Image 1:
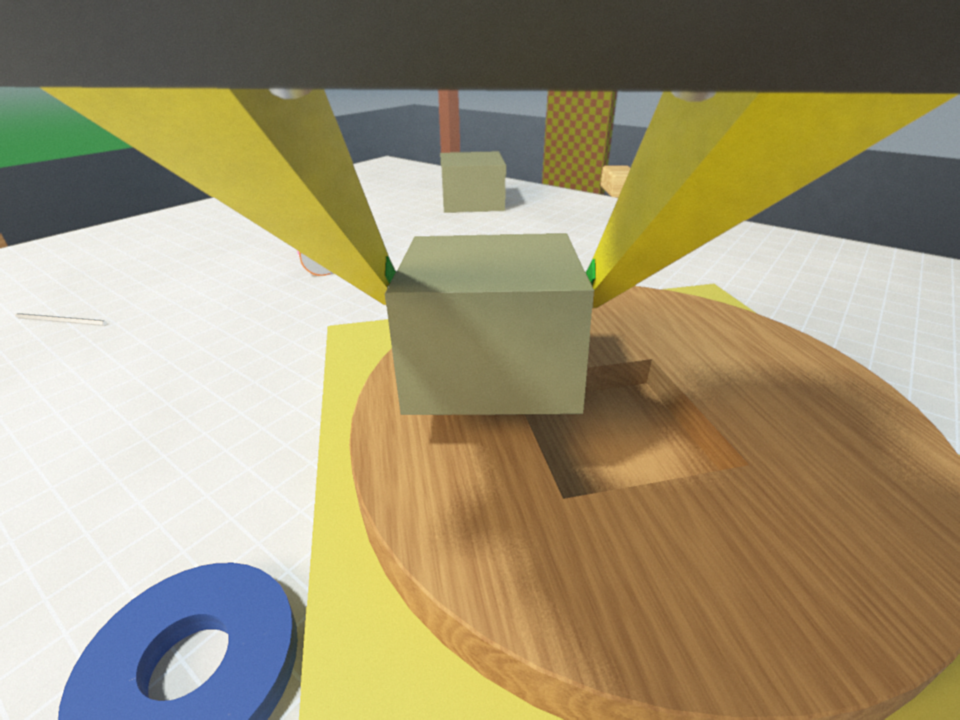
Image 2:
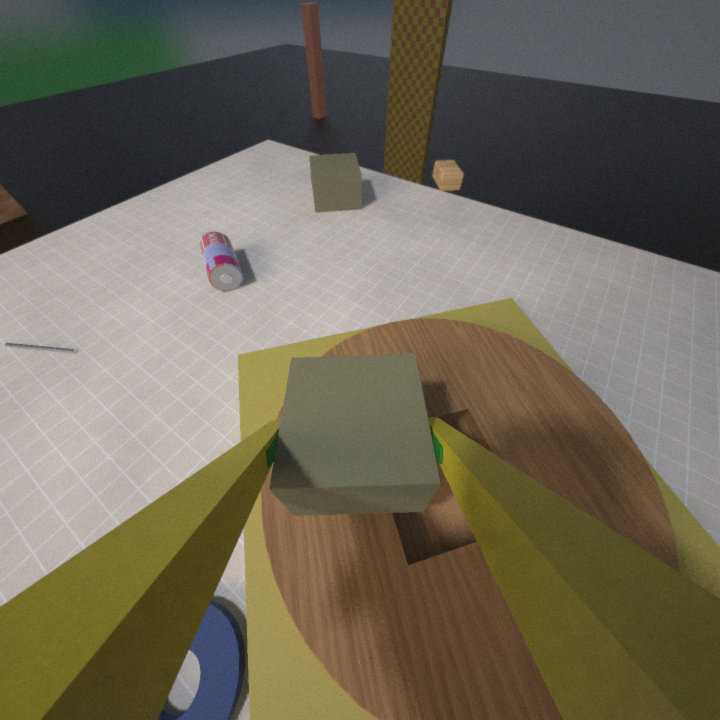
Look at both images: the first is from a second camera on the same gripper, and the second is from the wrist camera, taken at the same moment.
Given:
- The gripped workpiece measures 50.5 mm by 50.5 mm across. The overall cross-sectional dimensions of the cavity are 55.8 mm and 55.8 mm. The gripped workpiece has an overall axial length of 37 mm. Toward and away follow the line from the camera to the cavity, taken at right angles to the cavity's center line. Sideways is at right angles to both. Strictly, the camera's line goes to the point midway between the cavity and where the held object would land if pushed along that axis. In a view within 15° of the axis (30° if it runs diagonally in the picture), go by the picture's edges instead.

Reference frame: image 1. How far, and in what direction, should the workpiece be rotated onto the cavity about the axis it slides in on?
14 degrees counterclockwise
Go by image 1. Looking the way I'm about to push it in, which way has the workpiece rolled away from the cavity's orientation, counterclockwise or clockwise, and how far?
Clockwise, 14°.
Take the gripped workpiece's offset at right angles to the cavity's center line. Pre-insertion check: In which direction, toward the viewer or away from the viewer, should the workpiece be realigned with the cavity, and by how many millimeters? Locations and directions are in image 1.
Toward the viewer, 2.4 mm
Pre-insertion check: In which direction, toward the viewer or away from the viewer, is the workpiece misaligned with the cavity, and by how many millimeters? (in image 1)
Away from the viewer, 2.4 mm
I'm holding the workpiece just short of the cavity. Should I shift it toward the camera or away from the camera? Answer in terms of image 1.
I should shift it toward the camera.
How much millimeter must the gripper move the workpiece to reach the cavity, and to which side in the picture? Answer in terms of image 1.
40.4 mm to the right
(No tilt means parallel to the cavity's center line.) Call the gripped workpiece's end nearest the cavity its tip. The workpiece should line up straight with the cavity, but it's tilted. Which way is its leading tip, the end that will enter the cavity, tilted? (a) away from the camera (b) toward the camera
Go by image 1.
b
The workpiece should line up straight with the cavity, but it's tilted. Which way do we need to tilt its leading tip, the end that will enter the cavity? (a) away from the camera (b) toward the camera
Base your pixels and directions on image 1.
a
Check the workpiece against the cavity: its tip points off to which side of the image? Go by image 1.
Right
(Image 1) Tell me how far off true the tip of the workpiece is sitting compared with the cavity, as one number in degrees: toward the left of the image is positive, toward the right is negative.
-2°
